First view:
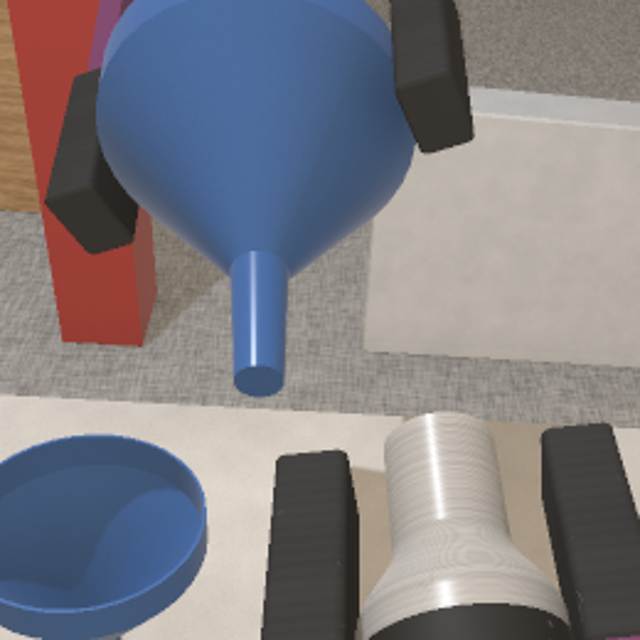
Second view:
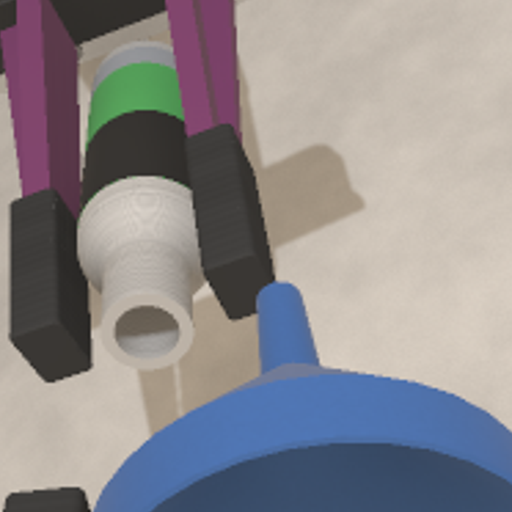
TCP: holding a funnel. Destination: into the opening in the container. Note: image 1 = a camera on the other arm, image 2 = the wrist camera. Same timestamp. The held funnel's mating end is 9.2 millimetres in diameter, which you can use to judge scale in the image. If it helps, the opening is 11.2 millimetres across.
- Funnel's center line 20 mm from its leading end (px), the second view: (291, 378)
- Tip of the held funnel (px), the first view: (259, 381)
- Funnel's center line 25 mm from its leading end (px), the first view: (259, 260)
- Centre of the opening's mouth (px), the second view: (147, 332)
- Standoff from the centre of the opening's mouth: 11.8 mm
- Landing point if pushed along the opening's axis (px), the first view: (258, 447)
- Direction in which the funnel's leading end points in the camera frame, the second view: [-0.10, -0.62, 0.77]

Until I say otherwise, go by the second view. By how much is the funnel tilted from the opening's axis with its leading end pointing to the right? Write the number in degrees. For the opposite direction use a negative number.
0
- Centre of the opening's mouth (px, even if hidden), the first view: (439, 445)
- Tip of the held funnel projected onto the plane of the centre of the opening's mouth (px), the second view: (273, 262)
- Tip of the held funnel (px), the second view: (279, 301)
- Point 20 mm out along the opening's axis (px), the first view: (425, 340)

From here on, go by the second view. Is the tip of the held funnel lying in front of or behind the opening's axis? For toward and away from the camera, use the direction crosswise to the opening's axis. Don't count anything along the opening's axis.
In front

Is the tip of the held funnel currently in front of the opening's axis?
Yes

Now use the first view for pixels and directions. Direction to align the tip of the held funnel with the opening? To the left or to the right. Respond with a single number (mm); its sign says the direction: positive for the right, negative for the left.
+25.2

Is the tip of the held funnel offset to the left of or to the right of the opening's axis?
Left
